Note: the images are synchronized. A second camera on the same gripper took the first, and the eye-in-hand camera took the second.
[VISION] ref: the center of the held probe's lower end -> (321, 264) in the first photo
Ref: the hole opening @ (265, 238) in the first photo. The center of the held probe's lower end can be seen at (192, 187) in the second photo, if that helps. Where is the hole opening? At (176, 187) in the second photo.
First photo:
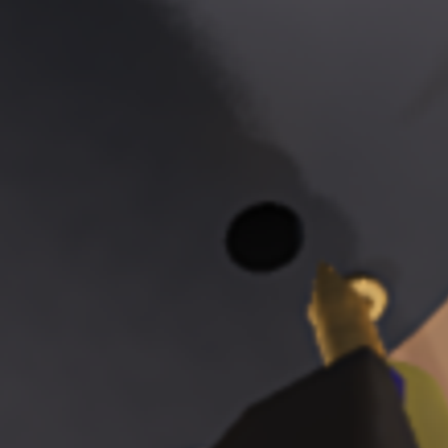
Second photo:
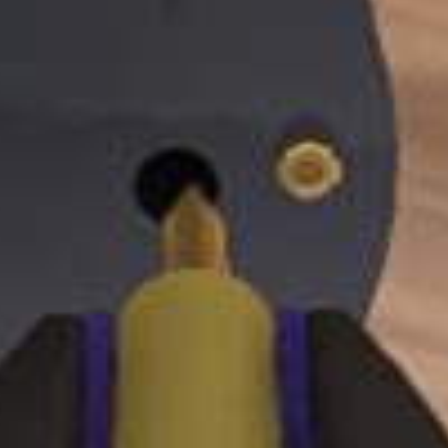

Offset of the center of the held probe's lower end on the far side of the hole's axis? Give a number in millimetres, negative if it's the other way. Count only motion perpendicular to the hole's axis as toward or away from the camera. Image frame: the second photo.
-4

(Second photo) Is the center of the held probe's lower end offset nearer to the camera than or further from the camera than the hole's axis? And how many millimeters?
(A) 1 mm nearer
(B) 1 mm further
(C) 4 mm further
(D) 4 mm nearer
D

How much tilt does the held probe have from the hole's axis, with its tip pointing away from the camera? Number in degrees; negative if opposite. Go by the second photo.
-2.3
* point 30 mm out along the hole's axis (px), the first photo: (339, 431)
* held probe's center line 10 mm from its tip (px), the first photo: (344, 328)
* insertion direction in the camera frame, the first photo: [-0.23, -0.59, 0.77]
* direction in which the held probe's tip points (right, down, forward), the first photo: [-0.20, -0.61, 0.76]
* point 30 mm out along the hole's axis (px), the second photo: (175, 369)
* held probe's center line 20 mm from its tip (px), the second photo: (194, 318)
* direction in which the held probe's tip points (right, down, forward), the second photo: [0.01, -0.54, 0.84]
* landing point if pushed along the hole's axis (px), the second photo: (191, 149)
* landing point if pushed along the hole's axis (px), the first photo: (304, 222)
